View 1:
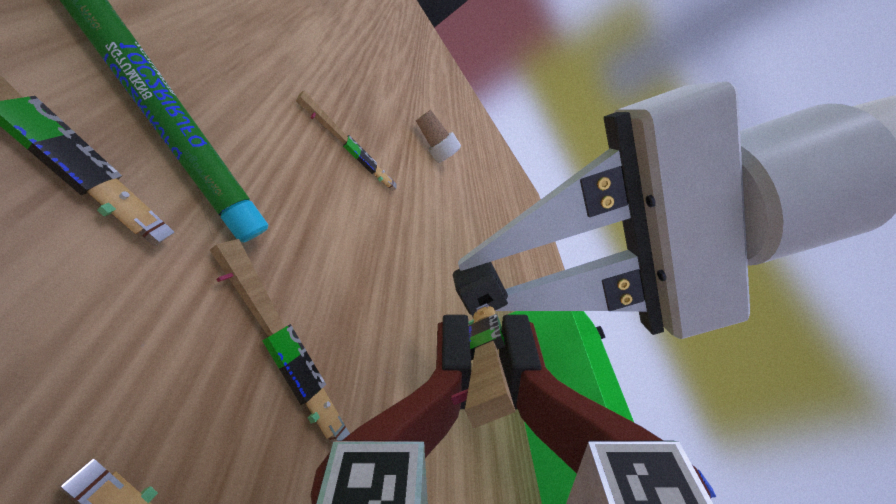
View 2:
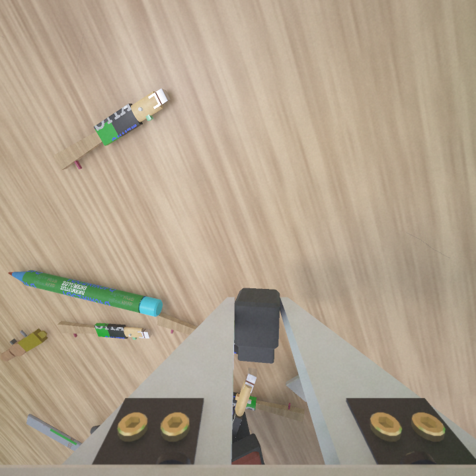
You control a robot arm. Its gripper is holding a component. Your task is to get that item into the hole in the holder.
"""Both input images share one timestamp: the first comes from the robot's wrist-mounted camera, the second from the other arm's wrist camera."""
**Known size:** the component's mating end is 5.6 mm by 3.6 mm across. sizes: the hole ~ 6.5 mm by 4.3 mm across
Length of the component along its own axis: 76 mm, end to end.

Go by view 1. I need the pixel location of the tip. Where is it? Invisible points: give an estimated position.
(483, 309)
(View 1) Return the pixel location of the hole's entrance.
(484, 299)
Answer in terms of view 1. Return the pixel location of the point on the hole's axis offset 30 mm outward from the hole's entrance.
(499, 339)
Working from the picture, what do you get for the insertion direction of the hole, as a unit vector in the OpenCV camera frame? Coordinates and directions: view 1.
[-0.07, -0.33, 0.94]
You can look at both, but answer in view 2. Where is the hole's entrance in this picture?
(257, 351)
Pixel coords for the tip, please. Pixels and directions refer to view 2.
(252, 371)
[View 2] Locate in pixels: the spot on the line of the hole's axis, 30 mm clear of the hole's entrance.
(255, 418)
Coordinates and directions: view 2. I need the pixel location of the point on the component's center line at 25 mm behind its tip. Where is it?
(235, 420)
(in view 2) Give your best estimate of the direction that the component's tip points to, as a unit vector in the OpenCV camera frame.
[0.29, -0.94, -0.20]
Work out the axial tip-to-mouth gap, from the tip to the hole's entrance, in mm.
10 mm
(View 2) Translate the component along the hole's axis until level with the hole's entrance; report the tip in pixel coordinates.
(253, 349)
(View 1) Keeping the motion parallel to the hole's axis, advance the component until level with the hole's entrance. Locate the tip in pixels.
(479, 298)
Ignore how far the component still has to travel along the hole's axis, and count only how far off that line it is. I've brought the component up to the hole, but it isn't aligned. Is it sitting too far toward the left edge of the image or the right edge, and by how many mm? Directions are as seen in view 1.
The left edge, 2 mm
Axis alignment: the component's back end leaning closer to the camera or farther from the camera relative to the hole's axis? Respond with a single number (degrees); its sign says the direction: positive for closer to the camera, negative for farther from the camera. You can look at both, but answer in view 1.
16
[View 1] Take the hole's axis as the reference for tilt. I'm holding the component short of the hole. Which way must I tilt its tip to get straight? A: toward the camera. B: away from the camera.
A
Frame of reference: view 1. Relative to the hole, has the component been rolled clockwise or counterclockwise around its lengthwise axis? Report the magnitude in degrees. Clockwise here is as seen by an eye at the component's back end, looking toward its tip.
Clockwise, 2°
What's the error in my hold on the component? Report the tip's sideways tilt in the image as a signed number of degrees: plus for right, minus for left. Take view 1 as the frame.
4°
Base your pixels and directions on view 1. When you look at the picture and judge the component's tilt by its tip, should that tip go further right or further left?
The tip should go further left.
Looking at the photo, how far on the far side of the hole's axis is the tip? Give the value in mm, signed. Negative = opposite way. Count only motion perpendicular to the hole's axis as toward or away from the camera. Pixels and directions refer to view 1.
-1
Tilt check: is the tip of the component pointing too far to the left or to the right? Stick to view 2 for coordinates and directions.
right
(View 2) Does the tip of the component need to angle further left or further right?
Further left
